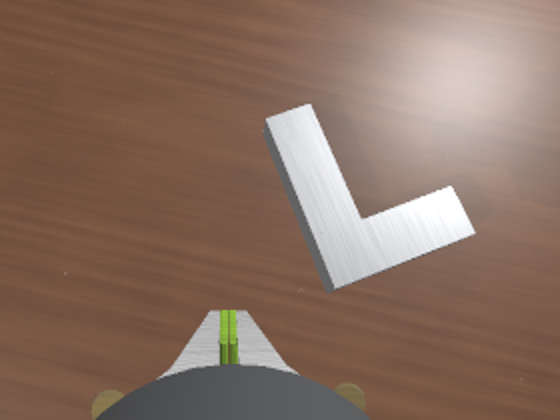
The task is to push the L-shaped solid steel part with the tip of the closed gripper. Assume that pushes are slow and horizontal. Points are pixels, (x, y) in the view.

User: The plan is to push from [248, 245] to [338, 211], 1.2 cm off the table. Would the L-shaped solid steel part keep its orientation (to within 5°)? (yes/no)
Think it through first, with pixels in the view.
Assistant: In the view, it goes mostly right.
The center of mass is at [350, 208].
The push's line passes through the center of mass.
Pushing right, through the center of mass, slides it with almost no turn.
Answer: yes
